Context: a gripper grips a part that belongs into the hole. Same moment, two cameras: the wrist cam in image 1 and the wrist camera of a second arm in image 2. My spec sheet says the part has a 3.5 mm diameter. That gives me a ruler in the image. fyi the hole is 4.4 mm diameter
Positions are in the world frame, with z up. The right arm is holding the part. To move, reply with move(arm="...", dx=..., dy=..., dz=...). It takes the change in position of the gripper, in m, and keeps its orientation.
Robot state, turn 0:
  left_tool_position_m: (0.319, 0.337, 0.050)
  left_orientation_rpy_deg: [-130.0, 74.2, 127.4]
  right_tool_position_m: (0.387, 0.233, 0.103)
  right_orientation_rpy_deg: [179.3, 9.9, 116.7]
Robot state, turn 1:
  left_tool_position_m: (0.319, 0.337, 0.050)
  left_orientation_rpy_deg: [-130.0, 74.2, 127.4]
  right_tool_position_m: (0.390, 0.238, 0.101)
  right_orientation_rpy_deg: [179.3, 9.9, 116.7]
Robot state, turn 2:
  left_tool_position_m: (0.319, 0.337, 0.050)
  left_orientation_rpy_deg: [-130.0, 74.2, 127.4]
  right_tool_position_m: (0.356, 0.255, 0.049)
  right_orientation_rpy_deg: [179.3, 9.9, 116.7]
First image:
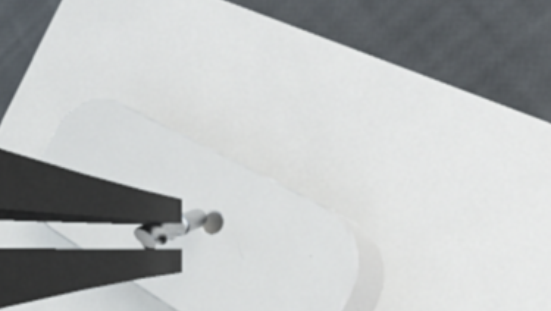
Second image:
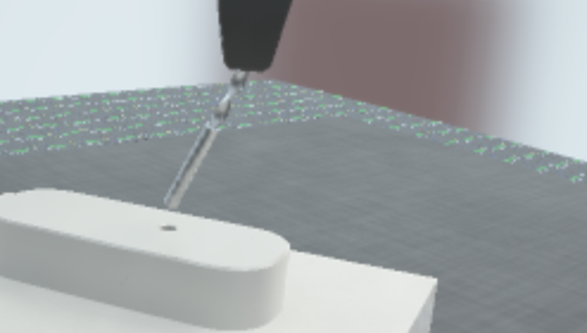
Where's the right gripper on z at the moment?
0.049
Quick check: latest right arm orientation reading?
[179.3, 9.9, 116.7]
